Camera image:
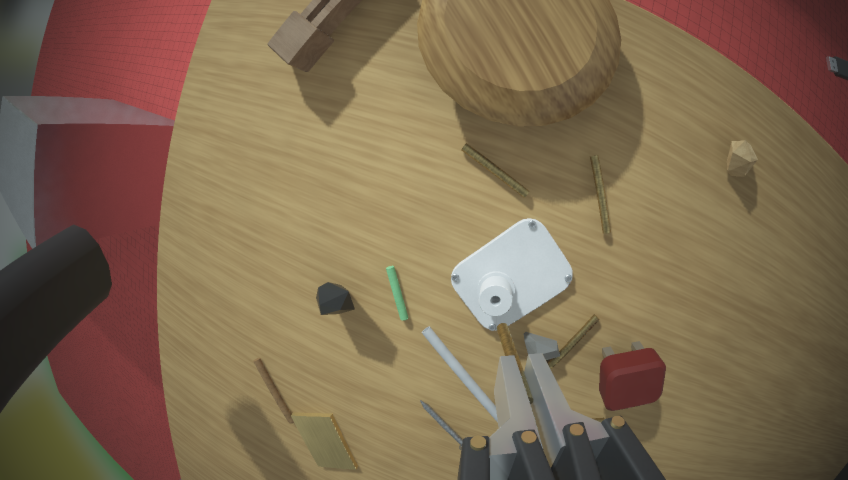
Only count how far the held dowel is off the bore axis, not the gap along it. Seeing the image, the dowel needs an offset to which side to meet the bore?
The left
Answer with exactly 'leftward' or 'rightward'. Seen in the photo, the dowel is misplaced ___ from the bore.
rightward
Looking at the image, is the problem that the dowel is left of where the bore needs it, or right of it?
It's right of it.
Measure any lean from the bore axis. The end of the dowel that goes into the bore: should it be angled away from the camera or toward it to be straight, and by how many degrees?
Away from the camera, 12°
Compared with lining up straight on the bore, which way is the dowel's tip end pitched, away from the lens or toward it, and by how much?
Toward the lens, 12°
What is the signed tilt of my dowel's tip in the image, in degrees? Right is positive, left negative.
-12°
